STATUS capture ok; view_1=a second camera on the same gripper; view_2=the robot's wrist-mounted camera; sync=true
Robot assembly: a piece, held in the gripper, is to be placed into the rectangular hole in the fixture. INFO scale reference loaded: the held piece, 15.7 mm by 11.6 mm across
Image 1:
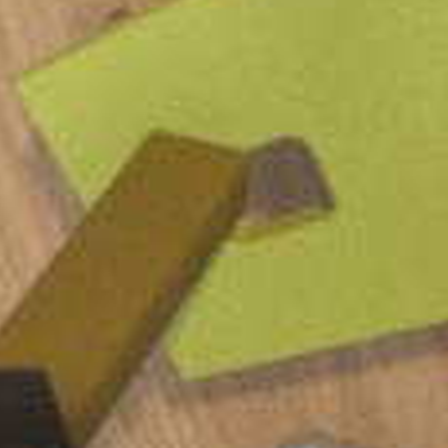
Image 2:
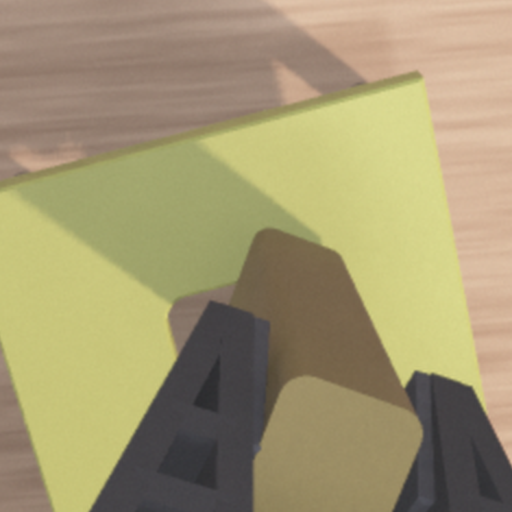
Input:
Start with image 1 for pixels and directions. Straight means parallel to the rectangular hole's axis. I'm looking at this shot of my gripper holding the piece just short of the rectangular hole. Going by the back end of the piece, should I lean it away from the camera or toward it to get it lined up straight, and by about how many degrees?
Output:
Toward the camera, 4°

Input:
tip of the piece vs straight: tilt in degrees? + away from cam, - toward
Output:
-4°

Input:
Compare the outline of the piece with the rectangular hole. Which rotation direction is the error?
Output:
Clockwise

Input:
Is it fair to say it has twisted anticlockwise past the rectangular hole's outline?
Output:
No

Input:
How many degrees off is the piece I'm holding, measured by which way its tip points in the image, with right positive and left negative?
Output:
3°

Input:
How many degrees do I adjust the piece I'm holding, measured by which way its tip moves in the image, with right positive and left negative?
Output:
-3°

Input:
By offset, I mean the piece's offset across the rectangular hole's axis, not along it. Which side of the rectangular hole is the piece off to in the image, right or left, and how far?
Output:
Left, 9.7 mm
